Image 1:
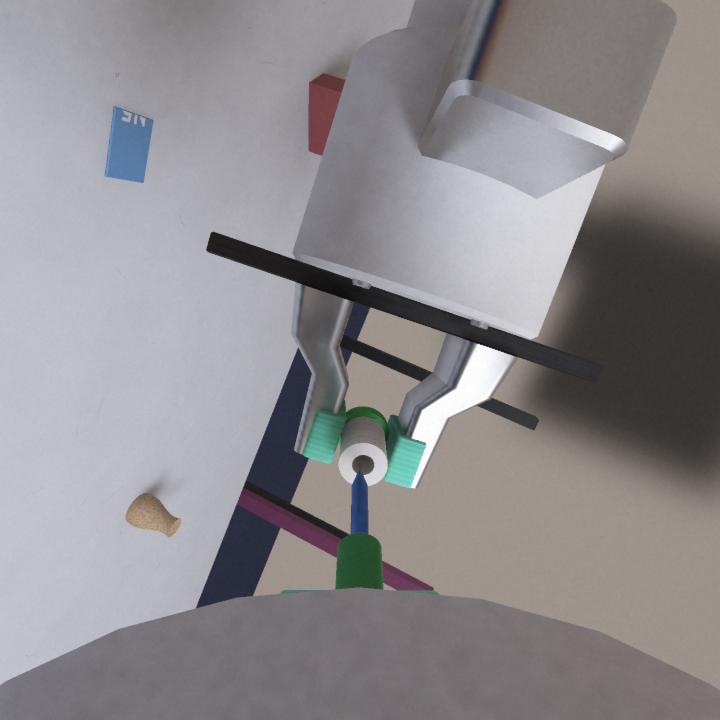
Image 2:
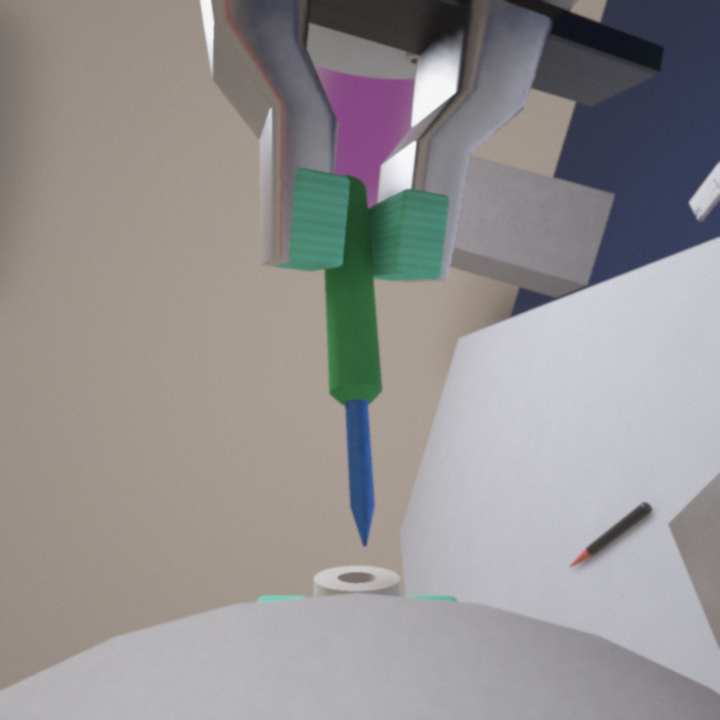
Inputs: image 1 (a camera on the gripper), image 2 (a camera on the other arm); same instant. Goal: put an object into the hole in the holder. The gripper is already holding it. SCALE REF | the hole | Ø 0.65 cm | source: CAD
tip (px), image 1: [359, 470]
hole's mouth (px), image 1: [363, 465]
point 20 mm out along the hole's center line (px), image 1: [363, 506]
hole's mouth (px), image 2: [356, 577]
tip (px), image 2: [364, 546]
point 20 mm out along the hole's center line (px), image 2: [356, 453]
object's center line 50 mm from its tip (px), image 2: [349, 280]
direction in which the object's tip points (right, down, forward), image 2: [0.06, 0.94, -0.34]
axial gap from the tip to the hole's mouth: 5 mm
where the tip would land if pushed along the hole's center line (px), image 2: [365, 579]
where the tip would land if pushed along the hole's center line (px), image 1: [359, 460]
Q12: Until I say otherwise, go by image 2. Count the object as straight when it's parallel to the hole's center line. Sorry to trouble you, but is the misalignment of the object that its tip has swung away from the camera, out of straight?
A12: No
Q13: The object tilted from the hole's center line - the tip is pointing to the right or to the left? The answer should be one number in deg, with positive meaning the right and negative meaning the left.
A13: 3.2
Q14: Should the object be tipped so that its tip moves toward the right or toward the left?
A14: Its tip should move toward the left.
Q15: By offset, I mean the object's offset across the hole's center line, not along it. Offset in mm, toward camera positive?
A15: 1 mm
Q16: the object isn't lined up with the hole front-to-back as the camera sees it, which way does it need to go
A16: back, away from the camera
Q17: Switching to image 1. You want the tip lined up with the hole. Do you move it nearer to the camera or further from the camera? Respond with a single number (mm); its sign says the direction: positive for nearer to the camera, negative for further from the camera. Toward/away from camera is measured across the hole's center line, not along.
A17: -1
